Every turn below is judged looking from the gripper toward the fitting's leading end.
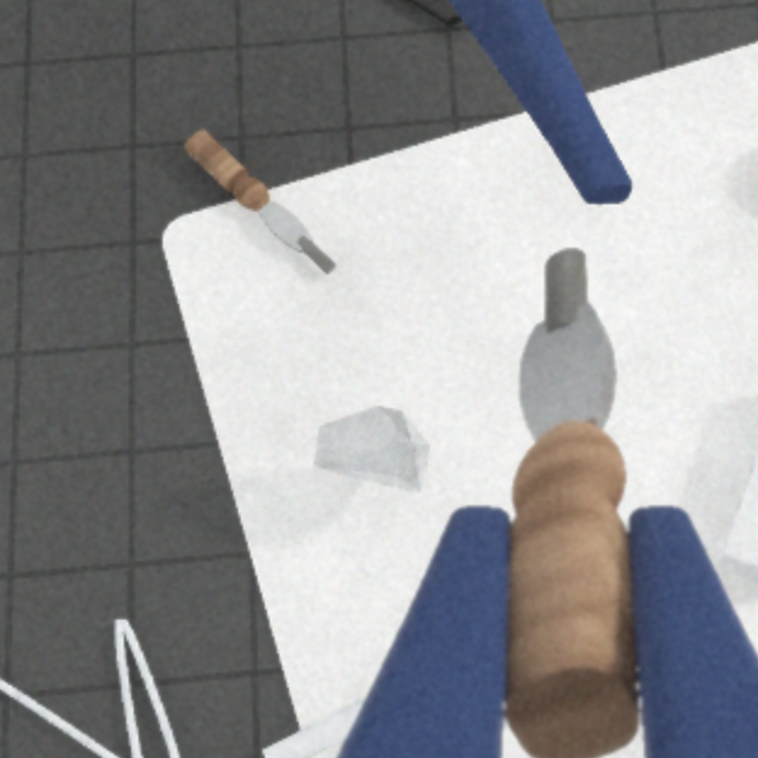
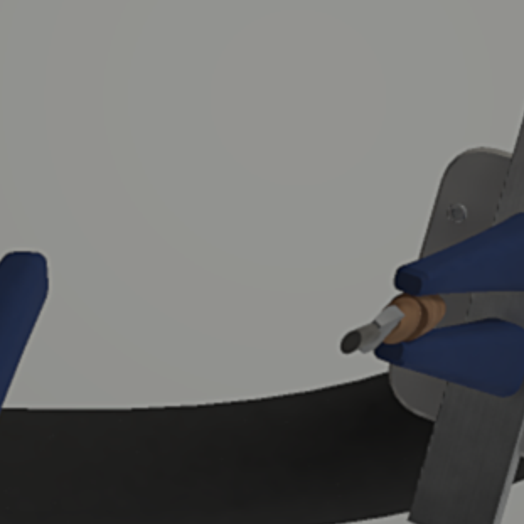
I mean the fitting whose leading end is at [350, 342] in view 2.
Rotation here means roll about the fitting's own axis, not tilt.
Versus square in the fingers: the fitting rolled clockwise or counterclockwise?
counterclockwise
